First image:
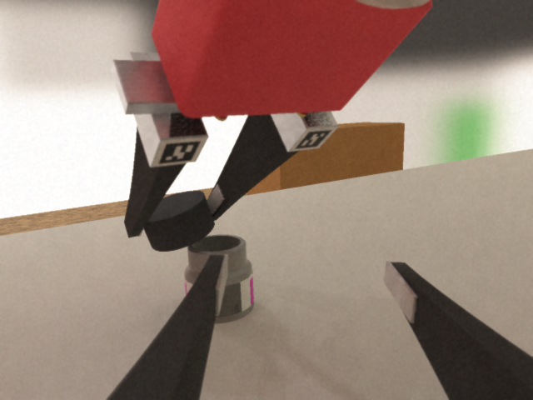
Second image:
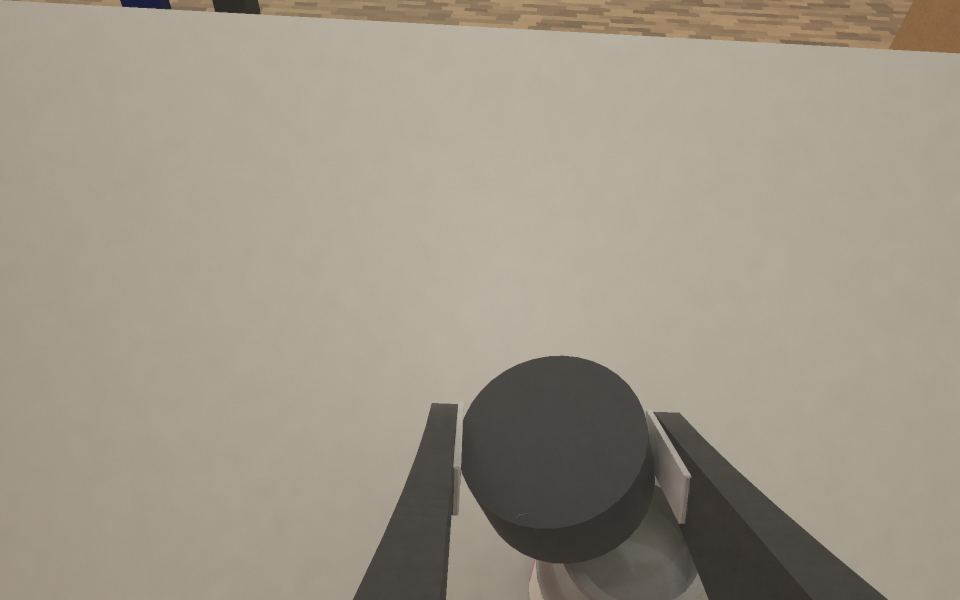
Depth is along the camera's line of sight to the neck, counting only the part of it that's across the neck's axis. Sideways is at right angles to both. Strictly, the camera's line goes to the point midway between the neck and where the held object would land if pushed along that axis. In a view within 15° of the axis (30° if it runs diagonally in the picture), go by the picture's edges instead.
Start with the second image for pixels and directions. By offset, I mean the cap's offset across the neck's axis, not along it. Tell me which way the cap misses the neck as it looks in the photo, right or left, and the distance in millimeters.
Left, 19.1 millimeters
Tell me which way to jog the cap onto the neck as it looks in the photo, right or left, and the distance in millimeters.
Right, 19.1 millimeters
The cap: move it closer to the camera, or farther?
Closer
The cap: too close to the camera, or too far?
Too far
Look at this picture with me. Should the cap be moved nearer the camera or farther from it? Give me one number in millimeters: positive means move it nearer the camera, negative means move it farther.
+3.7 mm
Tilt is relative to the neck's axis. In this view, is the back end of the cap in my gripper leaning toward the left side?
Yes
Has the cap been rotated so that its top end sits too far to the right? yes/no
no
